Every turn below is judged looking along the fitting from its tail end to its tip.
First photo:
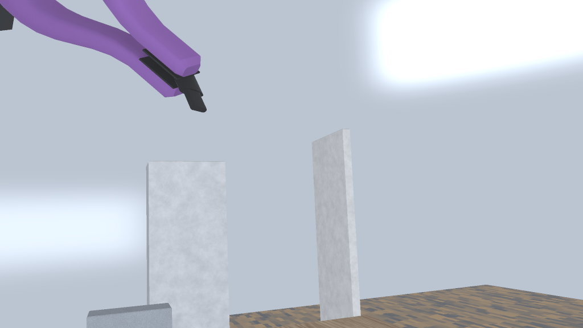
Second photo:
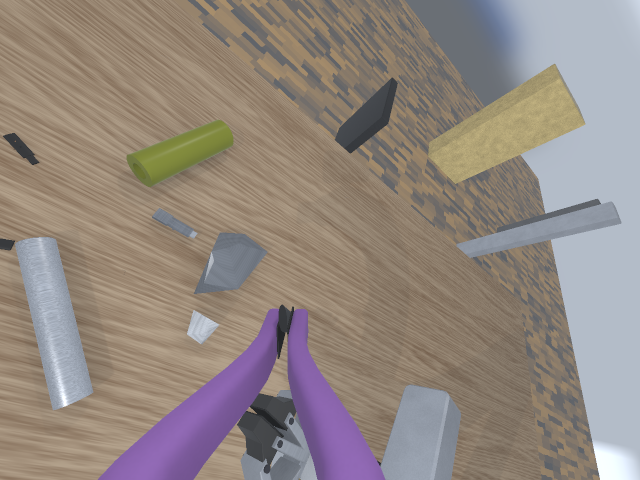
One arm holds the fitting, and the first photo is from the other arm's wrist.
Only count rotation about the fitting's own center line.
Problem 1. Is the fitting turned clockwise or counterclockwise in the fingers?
counterclockwise
